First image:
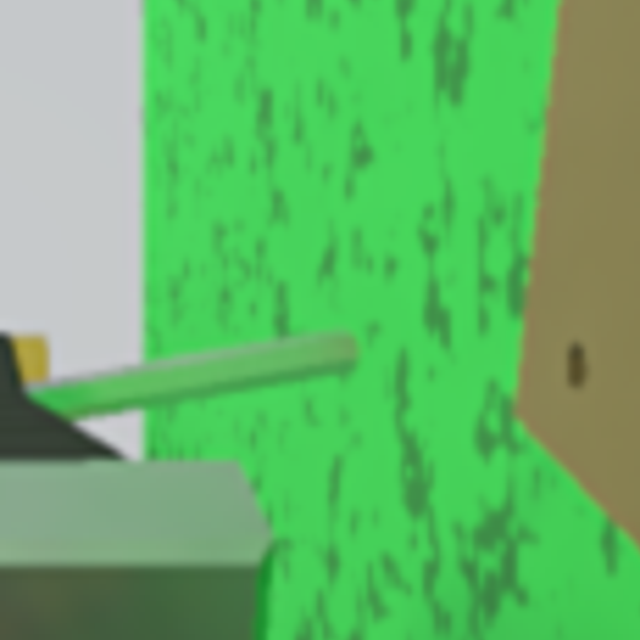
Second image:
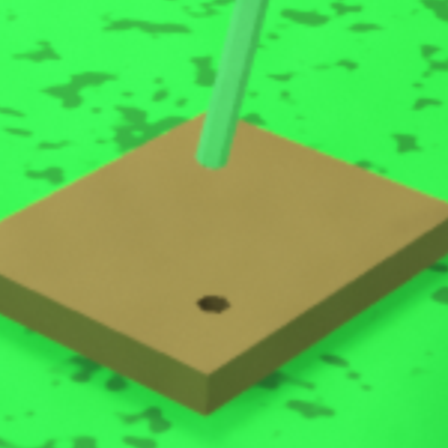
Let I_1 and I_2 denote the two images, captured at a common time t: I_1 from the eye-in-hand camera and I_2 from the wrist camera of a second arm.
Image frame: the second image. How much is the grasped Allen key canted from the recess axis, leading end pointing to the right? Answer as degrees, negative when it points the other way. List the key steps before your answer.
Leading end at x=210, y=163
20 mm back along its center line: x=241, y=42
If it were straight, that would be at x=216, y=41
The difference has a component of 25.6 px to the right
At about 6.93 px/mm, that's 25.6 / 6.93 = 3.7 mm
Its tail end leans asin(3.7 / 20) = 11° that way, so its leading end points to the left
Answer: -11
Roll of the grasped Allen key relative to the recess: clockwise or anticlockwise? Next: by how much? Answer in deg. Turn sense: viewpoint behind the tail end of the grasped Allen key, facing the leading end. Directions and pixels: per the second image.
Can't tell exactly from this view: somewhere between 15° clockwise and 27° anticlockwise. A closer look or another angle would help.
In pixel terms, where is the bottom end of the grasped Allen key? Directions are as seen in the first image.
x=352, y=349
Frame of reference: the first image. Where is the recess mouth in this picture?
x=576, y=366
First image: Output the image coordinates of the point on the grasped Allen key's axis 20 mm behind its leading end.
x=167, y=382
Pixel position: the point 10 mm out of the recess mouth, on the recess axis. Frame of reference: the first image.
x=482, y=366
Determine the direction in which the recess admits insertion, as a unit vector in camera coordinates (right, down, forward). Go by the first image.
[1.00, 0.00, 0.02]
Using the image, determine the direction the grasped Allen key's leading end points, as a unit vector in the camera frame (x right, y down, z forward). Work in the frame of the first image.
[0.98, -0.16, 0.11]
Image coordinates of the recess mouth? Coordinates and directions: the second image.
x=213, y=304
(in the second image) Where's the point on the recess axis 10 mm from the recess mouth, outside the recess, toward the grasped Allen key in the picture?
x=216, y=248
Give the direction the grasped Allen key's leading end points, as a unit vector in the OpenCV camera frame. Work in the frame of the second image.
[-0.20, 0.85, 0.49]
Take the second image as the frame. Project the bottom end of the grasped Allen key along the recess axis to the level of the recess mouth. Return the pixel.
x=203, y=299
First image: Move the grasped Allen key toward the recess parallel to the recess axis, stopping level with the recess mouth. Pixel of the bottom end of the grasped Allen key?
x=579, y=348
